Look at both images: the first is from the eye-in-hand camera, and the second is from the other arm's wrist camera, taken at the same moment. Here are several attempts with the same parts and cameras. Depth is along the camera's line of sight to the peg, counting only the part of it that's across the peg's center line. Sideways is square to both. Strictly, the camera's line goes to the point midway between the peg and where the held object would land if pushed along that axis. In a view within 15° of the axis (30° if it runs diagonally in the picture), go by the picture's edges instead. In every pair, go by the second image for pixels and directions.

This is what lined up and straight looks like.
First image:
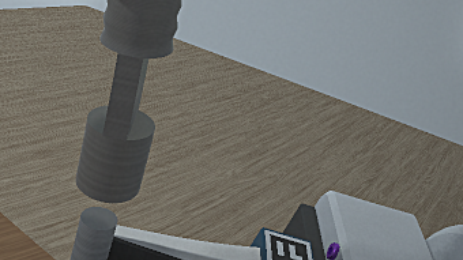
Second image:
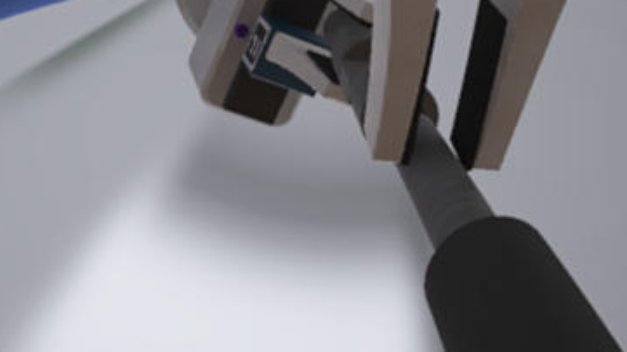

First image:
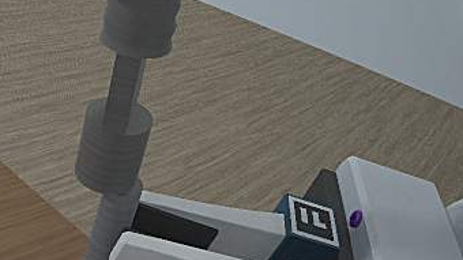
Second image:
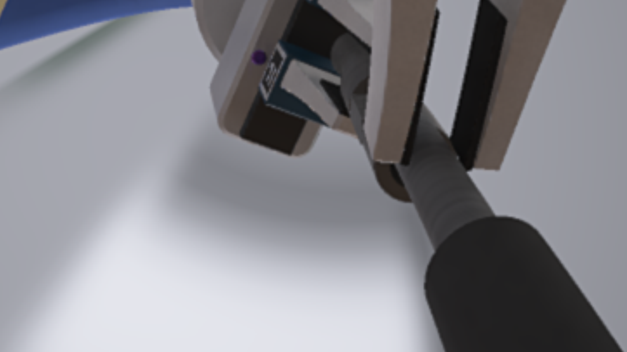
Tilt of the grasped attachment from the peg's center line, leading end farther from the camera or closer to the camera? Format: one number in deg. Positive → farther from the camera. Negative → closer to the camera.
0
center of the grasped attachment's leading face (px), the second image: (416, 164)
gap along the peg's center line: 0.2 mm

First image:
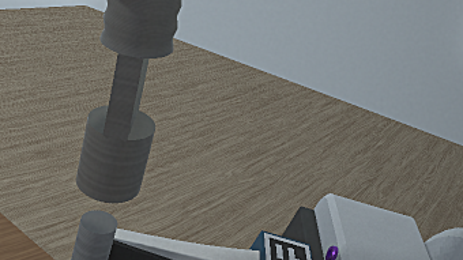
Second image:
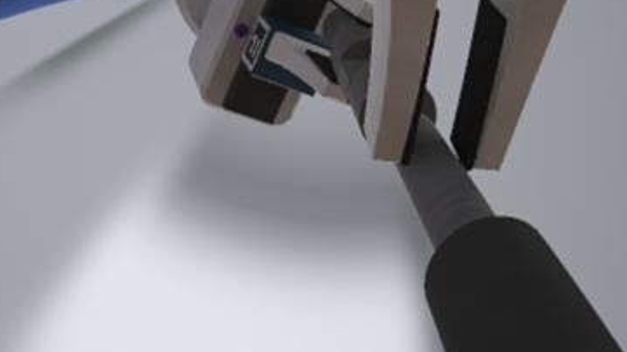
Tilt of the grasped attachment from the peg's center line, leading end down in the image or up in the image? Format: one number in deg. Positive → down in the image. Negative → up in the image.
0
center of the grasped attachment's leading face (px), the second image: (398, 117)
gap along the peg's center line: 11.7 mm
